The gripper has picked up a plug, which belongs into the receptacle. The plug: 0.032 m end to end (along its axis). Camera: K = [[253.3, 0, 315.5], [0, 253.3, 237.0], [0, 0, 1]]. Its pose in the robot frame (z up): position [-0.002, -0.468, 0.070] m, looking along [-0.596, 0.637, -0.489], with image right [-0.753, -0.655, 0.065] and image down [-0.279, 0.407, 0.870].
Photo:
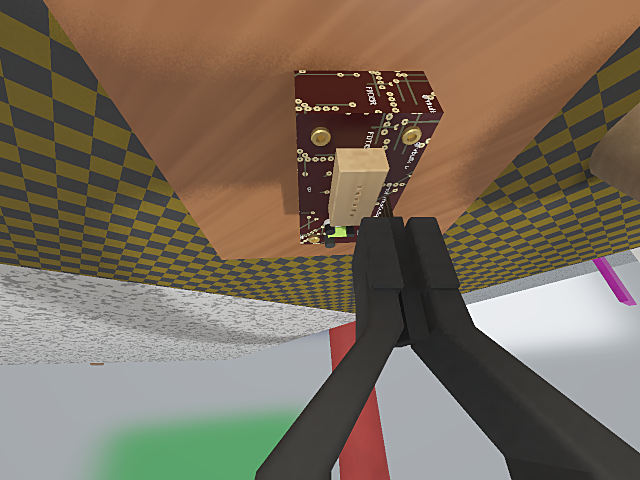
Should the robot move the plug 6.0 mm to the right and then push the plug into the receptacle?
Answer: Not yet. That move goes the wrong way. Swing the plug's tail end 2 degrees to the right, pivoting on its leading end. Move the plug 6.0 mm to the left. Then push it straight in.
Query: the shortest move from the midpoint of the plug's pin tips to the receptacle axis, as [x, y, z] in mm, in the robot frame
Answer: [3.0, 5.2, 0.0]
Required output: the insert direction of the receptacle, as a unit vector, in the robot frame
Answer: [0.00, 0.00, -1.00]
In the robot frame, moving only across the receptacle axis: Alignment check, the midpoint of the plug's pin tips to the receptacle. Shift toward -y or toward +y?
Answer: +y
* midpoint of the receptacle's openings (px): (355, 202)
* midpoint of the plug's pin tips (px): (381, 212)
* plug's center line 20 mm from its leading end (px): (394, 287)
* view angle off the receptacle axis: 54 degrees
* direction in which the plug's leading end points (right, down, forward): [-0.03, -0.88, 0.47]
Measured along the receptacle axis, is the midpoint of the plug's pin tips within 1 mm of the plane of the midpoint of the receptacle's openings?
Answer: no
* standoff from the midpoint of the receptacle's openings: 4.9 mm
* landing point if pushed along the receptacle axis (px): (377, 197)
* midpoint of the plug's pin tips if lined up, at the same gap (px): (358, 217)
